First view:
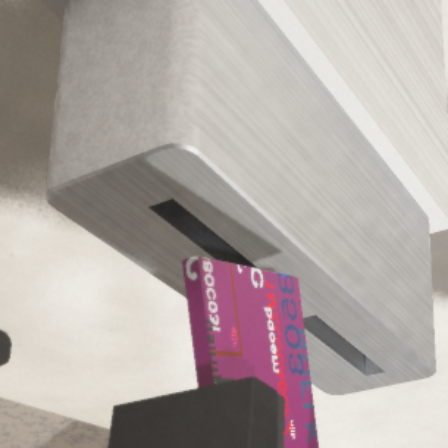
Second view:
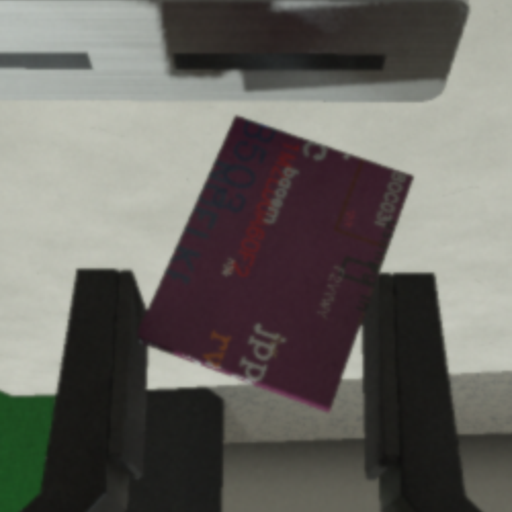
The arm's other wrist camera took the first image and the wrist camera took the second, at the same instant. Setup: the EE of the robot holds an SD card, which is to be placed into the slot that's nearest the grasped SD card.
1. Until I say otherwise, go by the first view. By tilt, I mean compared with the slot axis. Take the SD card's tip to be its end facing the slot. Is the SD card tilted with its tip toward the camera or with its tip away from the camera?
It's tilted 18° with its tip toward the camera.
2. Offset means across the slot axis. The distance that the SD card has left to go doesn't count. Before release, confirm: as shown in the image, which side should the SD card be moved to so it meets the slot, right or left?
Left
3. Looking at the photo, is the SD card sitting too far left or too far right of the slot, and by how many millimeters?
Too far right, 3.2 mm
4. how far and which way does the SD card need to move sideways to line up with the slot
3.2 mm left
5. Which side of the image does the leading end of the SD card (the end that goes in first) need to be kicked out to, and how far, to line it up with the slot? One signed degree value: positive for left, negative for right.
-9°
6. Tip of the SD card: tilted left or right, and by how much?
Left by 9°
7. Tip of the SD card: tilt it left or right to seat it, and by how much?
Right by 9°
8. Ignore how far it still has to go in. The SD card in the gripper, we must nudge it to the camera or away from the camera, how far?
Away from the camera, 9.1 mm.
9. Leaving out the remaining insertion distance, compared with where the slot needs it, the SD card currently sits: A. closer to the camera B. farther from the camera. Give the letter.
A
